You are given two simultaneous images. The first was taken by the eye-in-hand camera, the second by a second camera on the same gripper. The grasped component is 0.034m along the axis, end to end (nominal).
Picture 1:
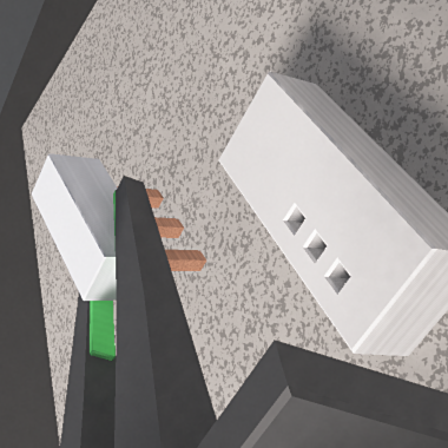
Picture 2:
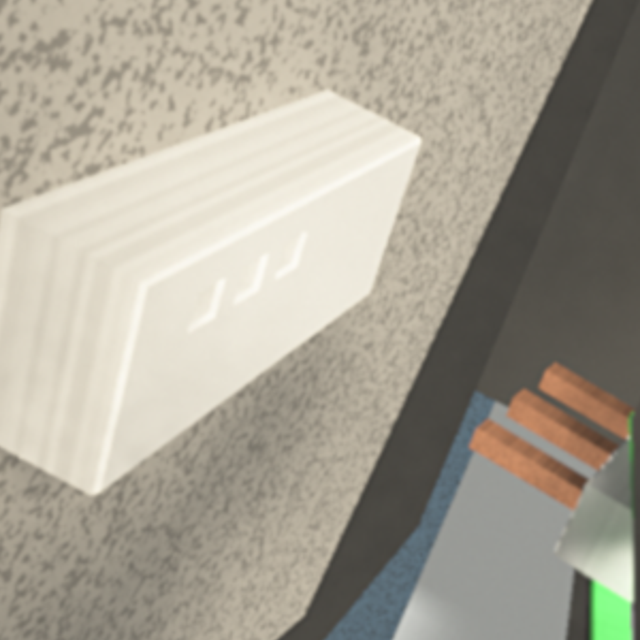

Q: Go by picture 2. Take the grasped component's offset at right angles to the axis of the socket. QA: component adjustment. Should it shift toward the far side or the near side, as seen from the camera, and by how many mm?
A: Near side, 1 mm
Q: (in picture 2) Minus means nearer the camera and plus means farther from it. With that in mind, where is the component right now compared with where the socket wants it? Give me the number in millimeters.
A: +1 mm
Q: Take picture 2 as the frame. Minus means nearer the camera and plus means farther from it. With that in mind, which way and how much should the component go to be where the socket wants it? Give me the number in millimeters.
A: -1 mm
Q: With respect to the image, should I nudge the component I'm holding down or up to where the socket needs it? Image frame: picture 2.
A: down
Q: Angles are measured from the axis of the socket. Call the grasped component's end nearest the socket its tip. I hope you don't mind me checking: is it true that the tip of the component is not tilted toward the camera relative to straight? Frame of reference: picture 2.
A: Yes
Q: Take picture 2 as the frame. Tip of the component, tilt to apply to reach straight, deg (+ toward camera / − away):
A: 5°
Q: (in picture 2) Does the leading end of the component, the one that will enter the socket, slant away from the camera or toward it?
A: away
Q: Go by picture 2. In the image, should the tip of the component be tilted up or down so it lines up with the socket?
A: down
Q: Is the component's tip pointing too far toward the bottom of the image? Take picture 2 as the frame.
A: No
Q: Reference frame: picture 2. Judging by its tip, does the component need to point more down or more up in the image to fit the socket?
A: down
